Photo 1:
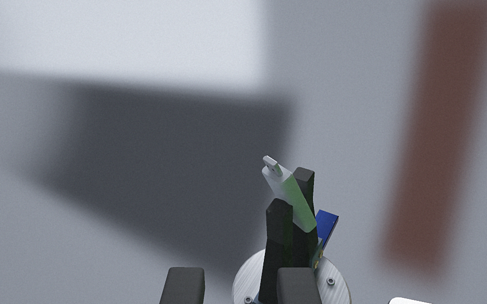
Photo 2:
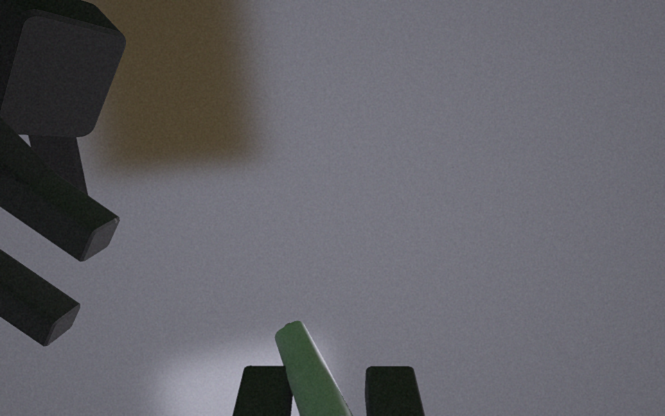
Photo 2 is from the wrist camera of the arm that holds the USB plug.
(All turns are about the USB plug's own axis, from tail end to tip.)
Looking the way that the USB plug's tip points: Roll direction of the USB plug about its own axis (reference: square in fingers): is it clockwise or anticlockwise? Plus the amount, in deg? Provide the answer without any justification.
27° anticlockwise
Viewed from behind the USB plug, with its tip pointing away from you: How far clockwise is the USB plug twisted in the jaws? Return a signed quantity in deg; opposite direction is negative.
-27
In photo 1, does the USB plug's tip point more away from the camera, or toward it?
toward
